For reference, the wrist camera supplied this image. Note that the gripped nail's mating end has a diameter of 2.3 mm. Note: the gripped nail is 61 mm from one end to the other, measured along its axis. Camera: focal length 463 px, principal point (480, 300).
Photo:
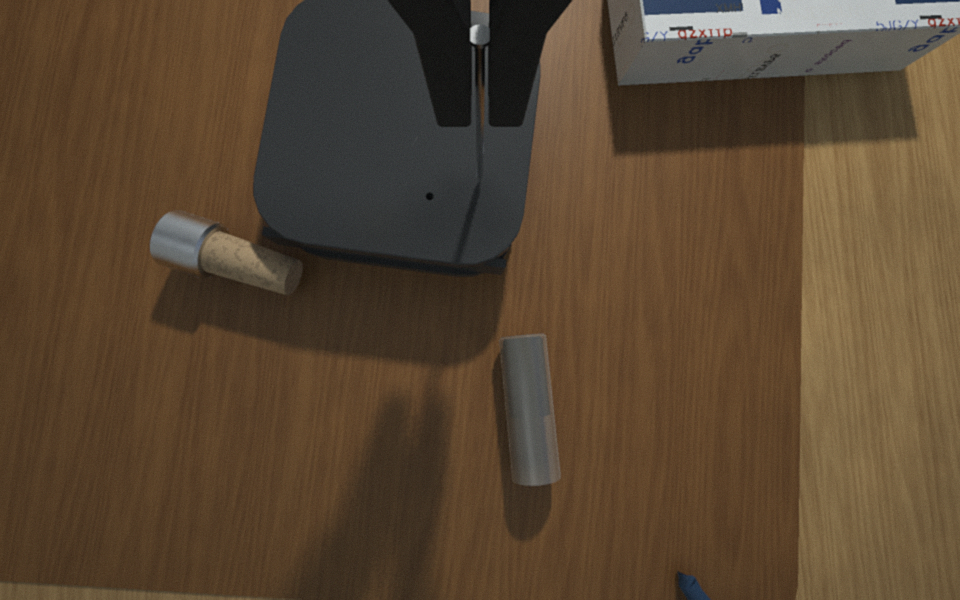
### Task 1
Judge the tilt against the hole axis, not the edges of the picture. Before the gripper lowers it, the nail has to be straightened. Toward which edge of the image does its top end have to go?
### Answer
Right
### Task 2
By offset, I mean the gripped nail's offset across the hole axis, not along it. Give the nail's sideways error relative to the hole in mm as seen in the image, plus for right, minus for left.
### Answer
+16.7 mm
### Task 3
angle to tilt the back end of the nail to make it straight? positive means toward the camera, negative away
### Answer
+8°
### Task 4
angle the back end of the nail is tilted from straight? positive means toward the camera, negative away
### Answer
-8°
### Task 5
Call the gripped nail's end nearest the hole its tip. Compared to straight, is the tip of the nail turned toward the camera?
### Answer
Yes
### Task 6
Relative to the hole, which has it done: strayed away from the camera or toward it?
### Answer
away
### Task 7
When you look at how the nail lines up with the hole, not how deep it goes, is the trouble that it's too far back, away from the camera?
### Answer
Yes
